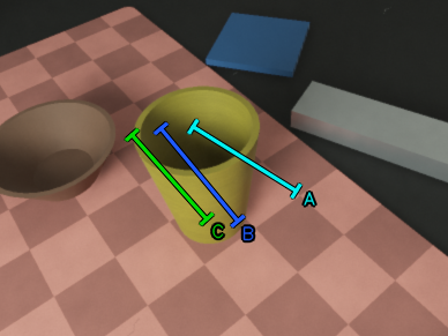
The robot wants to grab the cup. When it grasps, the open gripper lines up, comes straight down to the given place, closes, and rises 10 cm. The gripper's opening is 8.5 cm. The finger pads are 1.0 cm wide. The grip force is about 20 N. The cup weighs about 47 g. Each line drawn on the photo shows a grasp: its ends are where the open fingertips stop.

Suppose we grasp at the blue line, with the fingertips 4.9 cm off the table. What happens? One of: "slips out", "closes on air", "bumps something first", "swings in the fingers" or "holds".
holds
